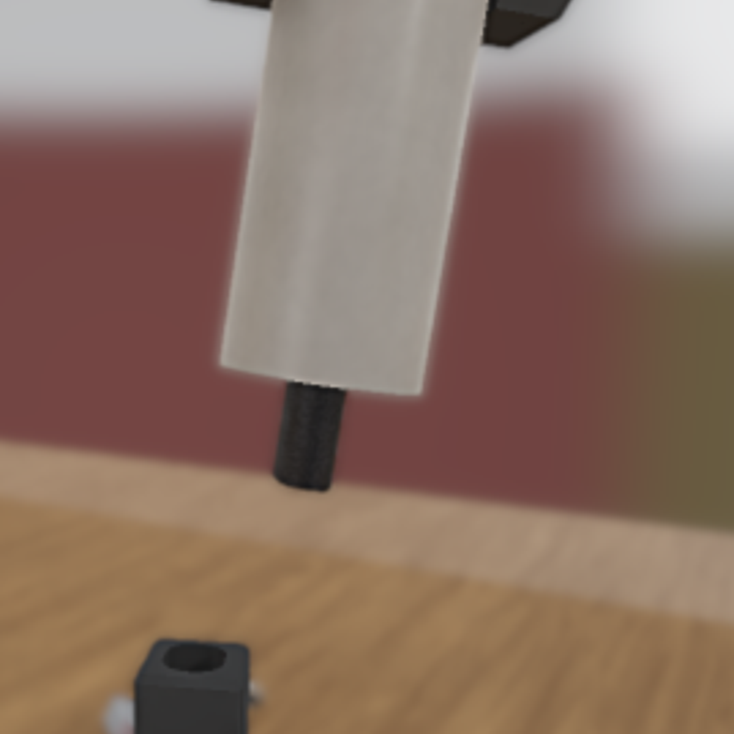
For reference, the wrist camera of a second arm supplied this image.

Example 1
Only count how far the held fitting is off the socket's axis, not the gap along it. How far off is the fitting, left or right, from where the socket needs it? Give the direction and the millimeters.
6 mm right
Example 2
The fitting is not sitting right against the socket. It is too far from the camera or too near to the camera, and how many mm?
Too near to the camera, by 1 mm.
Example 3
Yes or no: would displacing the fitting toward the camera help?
No
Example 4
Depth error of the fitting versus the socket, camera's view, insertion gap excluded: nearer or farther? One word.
nearer
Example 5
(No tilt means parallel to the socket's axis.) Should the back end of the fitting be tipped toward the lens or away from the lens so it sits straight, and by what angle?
Away from the lens, 2°
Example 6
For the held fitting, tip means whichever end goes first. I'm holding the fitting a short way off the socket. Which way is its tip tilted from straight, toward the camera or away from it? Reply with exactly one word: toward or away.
away
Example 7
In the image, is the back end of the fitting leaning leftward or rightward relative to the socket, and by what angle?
Rightward, 8°
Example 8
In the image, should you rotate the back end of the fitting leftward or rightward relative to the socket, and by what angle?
Leftward, 8°
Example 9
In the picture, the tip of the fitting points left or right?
left
